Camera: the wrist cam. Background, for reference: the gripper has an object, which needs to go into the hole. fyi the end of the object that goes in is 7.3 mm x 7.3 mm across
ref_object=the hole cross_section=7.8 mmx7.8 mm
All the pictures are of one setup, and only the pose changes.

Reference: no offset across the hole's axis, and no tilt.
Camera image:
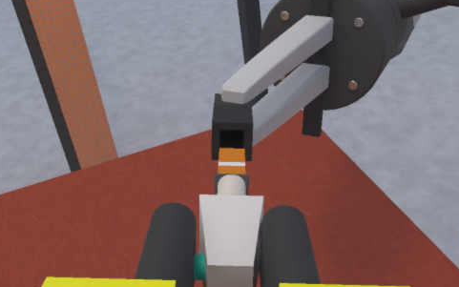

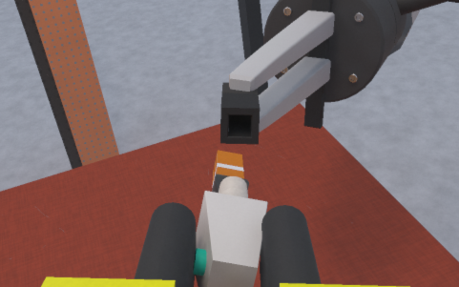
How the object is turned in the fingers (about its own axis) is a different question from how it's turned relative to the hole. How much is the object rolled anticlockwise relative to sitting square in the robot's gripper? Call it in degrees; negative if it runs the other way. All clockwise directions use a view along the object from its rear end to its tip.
-10

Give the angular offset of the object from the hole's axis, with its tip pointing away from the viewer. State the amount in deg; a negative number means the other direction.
1

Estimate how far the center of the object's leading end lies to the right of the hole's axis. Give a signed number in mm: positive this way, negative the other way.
-4

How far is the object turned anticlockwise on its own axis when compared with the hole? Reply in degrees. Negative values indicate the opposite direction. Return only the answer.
-10

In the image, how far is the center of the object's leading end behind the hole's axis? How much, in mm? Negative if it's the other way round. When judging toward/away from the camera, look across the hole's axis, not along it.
2
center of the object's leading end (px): [227, 163]
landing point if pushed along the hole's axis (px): [228, 131]

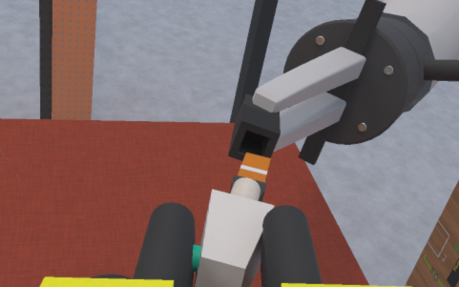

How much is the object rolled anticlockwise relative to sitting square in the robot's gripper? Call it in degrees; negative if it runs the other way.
-10

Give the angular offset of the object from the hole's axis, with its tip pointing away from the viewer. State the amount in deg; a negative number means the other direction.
1

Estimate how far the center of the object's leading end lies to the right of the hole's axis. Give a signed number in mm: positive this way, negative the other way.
1

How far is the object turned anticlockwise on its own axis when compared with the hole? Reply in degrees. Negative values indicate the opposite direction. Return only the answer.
8

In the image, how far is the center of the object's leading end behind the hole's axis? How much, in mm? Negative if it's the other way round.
1
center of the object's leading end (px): [256, 166]
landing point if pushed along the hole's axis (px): [257, 147]
